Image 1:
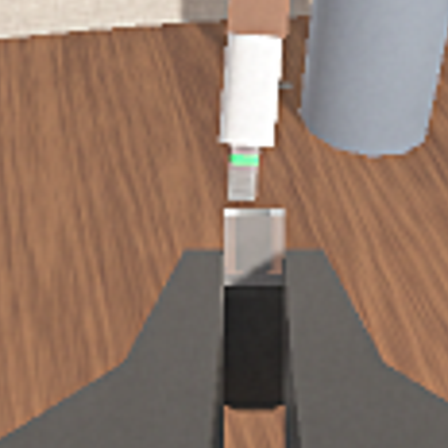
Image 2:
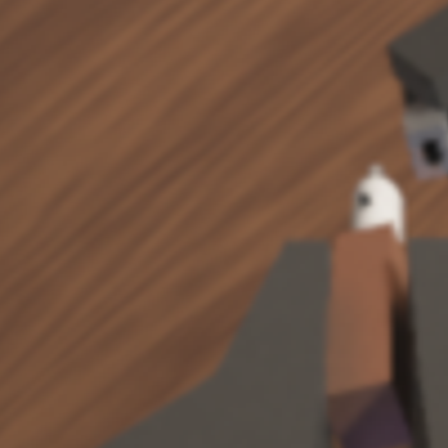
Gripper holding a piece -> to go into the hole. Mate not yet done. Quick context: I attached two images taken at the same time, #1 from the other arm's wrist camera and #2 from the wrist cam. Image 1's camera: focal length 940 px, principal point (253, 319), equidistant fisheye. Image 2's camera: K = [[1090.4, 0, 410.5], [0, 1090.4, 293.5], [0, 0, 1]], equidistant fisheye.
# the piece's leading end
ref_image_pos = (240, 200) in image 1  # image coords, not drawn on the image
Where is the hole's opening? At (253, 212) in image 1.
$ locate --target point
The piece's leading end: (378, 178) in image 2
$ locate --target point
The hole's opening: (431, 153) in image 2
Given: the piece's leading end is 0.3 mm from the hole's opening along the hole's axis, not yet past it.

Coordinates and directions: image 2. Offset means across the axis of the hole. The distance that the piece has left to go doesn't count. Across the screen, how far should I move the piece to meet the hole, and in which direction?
7 mm to the right
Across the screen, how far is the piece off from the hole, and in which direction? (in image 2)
7 mm to the left
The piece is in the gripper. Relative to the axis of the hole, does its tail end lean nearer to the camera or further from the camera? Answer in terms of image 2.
nearer
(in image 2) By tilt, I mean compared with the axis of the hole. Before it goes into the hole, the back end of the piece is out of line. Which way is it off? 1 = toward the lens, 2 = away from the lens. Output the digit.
1
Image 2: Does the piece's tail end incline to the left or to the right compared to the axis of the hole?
left
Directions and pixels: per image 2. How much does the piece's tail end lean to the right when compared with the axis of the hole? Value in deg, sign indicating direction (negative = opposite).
-2
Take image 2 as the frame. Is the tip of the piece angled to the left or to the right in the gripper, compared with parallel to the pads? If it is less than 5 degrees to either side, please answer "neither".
neither
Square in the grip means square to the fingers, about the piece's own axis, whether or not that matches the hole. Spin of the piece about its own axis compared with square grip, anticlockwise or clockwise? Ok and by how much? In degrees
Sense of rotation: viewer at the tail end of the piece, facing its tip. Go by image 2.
Hard to tell from this view: somewhere between 16 degrees clockwise and 21 degrees anticlockwise. A closer look or another angle would help.
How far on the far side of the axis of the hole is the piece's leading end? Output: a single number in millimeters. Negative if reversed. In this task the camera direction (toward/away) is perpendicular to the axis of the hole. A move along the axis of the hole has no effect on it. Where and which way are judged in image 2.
3
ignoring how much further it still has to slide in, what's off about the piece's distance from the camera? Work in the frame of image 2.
it's too far
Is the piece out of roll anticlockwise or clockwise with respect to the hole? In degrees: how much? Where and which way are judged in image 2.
Unclear from this view: probably between 26 degrees clockwise and 10 degrees anticlockwise. A closer look or another angle would help.
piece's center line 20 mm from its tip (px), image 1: (255, 37)
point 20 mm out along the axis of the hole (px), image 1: (253, 37)
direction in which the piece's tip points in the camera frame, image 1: [-0.09, 0.96, 0.27]
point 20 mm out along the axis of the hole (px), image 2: (441, 239)
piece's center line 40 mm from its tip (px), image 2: (369, 357)
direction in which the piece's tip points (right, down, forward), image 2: [-0.01, -0.51, 0.86]
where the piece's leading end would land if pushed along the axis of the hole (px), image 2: (378, 177)
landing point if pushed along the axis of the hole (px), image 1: (240, 202)
